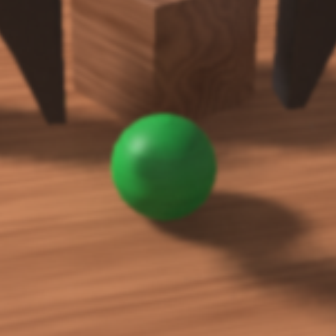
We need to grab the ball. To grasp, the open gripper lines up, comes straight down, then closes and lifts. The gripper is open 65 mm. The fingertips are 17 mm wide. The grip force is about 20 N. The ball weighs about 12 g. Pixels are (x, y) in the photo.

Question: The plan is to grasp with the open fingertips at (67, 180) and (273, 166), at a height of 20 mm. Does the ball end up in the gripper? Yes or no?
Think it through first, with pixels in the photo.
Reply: Way in: clear.
The fingers overlap it by 14 mm from their tips.
Width at the pads: 31 mm
Once gripped, the pads press on it about 15° from head-on.
Weight: about 12 g
Center of mass: (164, 167), 8 mm horizontally from the middle of where it's gripped
The pads can hold that.
Answer: Yes
